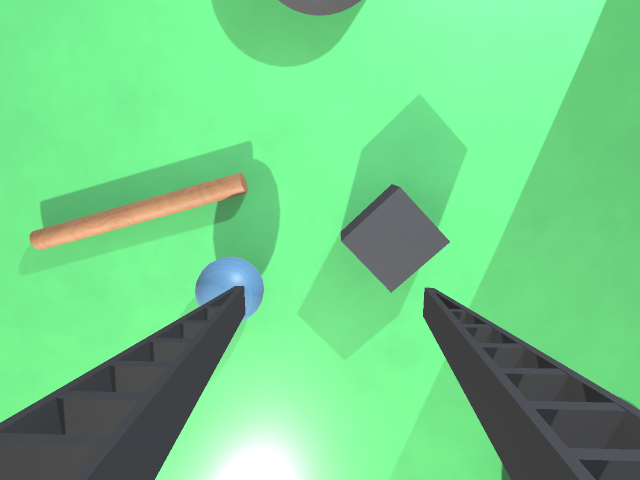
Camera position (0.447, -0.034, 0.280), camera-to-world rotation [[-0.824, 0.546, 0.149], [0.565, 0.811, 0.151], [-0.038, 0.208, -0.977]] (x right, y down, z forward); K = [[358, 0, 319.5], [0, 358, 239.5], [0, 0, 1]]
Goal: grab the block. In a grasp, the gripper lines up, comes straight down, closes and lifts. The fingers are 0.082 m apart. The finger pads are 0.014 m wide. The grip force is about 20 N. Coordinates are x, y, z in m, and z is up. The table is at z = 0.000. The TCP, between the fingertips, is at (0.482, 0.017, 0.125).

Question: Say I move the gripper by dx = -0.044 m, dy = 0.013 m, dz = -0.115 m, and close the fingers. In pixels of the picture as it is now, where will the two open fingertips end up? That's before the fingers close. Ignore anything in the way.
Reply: (337, 226) and (445, 227)

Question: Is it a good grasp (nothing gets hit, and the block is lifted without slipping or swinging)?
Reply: Yes.
